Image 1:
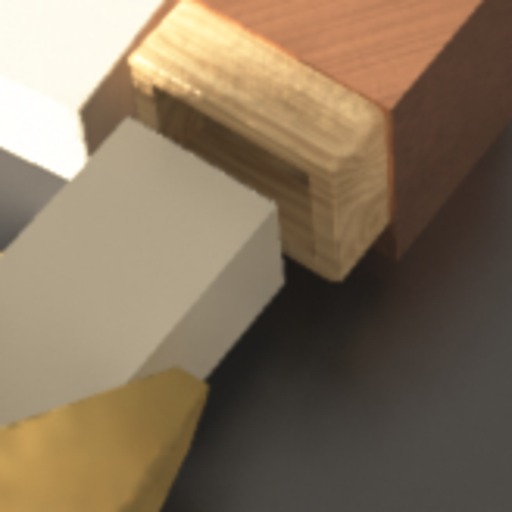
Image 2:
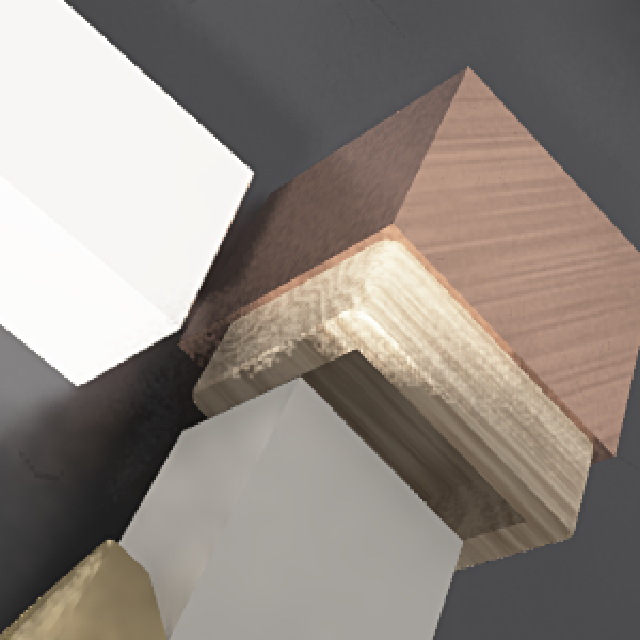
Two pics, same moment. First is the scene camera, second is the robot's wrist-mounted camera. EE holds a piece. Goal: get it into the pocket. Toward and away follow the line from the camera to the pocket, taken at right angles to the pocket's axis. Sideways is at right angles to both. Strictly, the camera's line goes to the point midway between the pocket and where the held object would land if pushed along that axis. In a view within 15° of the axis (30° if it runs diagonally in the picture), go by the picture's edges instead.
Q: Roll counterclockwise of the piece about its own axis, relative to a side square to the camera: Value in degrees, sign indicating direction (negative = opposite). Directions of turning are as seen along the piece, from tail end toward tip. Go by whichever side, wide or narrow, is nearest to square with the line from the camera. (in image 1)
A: 24.1
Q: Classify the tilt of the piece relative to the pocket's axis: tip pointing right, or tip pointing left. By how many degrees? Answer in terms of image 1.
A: 0.0°
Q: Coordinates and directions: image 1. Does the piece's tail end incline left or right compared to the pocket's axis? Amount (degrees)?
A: 0.0°
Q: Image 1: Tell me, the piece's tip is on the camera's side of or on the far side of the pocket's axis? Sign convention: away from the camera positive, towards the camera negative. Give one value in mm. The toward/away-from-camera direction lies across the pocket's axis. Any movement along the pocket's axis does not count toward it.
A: 4.8
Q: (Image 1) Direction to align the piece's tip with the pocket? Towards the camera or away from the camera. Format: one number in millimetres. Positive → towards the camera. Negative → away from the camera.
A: 4.8
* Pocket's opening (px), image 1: (234, 171)
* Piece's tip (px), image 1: (208, 198)
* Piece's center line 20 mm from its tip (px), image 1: (112, 308)
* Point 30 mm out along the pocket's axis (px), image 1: (89, 339)
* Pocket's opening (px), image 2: (372, 463)
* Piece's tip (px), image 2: (319, 482)
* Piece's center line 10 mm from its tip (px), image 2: (285, 559)
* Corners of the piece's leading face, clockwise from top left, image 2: (184, 428), (301, 374), (464, 539), (335, 577)
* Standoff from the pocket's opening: 3.2 mm
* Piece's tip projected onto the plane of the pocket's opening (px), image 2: (329, 459)
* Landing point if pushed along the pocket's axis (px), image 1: (222, 181)
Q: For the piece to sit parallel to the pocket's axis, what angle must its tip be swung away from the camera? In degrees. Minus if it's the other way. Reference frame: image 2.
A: 0.0
